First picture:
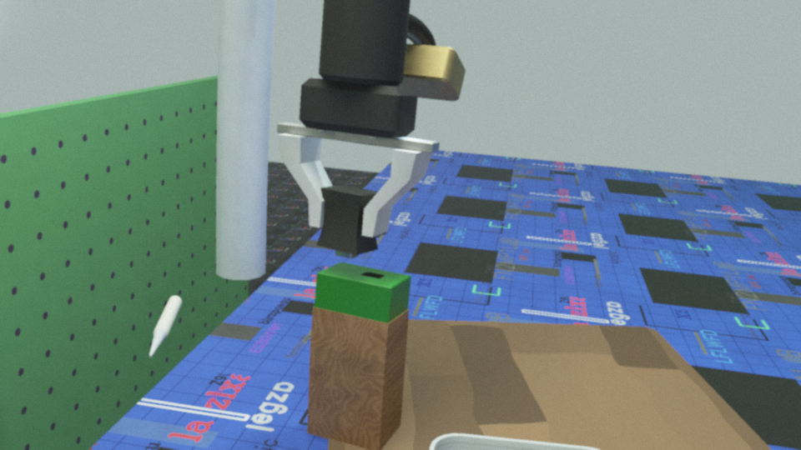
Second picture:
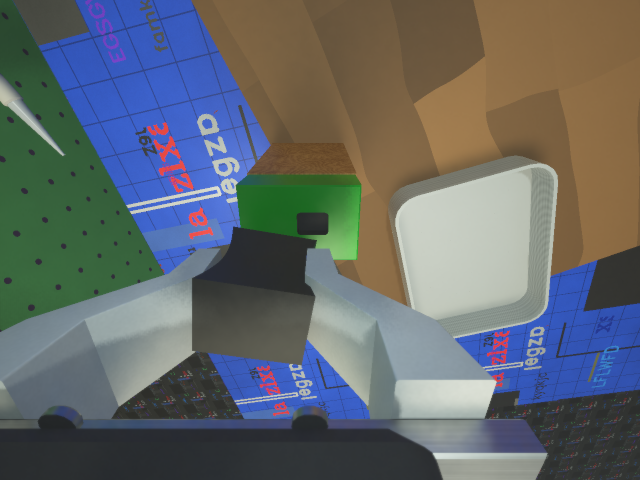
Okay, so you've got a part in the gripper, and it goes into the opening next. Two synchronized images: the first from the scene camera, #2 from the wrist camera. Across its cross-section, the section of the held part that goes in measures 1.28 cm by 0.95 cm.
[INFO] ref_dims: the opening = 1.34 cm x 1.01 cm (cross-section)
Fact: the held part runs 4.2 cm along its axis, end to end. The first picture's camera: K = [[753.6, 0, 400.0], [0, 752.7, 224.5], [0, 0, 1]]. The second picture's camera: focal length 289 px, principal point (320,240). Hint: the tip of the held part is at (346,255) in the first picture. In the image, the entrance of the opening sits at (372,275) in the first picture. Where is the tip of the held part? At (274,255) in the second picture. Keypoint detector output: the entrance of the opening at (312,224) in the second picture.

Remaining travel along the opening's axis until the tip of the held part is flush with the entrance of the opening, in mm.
12 mm
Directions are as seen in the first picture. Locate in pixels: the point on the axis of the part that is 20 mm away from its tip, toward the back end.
(349,224)
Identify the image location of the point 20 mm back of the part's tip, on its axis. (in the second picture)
(265,281)
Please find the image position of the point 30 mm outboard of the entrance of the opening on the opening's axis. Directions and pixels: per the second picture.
(310,255)
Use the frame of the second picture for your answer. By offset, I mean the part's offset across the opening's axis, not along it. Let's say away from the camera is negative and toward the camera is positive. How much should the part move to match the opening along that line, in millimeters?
+12 mm
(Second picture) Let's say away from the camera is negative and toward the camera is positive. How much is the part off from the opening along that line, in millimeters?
-12 mm
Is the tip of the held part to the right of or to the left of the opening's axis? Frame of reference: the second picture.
left
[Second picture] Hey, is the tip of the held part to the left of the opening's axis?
yes
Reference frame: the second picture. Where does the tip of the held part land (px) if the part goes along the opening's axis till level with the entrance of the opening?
(277,243)
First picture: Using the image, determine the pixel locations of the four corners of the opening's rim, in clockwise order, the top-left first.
(360,275), (366,271), (385,275), (379,278)
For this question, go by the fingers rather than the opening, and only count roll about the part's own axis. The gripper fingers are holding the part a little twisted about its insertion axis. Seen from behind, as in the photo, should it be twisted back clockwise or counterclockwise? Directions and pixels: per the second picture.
Counterclockwise
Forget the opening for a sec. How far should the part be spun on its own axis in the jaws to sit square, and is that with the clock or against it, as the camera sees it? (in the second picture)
10 degrees against the clock
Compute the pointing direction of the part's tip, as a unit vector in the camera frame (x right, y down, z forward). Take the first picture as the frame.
[-0.09, 0.98, 0.20]
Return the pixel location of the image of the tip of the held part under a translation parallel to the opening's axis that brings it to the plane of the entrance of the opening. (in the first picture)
(345,273)
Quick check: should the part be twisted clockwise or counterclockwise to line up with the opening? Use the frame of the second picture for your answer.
counterclockwise
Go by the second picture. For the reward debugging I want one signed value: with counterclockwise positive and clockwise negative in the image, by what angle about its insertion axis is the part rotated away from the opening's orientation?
-10°
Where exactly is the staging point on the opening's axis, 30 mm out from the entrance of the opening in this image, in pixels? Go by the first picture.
(377,229)
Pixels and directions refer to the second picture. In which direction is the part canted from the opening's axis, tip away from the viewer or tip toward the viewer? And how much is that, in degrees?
0 deg
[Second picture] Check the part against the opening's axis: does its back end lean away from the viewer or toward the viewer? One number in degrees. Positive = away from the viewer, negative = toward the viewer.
0
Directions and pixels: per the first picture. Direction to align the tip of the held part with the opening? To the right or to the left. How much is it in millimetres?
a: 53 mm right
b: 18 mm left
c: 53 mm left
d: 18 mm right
d
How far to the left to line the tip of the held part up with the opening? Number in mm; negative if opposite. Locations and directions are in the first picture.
-18
